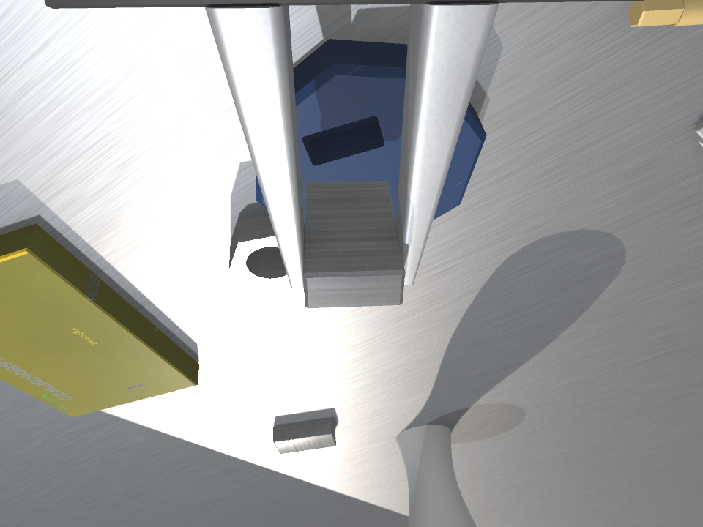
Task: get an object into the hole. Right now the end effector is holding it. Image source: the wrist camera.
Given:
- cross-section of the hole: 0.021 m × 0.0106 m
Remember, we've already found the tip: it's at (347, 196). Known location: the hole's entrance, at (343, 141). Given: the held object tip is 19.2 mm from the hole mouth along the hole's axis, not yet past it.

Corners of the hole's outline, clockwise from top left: (300, 137), (376, 114), (385, 145), (313, 166)
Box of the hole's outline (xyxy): [300, 114, 385, 166]
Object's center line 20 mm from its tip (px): (350, 245)
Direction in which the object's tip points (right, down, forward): [-0.05, -0.64, 0.76]
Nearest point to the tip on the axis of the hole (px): (351, 189)
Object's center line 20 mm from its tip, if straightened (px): (356, 256)

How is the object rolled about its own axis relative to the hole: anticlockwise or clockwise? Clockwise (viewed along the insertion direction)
Clockwise

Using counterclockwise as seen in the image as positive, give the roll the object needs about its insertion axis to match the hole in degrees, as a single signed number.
16

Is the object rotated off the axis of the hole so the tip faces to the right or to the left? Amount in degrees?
2° right

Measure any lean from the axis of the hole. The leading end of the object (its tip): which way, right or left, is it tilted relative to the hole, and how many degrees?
Right, 2°

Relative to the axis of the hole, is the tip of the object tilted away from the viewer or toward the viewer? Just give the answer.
Away

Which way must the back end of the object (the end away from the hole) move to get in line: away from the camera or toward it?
Away from the camera

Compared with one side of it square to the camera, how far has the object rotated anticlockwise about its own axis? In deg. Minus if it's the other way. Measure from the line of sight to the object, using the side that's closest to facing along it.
-3

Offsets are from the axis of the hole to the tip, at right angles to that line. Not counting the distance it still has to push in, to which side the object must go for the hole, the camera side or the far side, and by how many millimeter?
To the camera side, 2.3 mm.

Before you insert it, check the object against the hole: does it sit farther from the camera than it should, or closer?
Farther
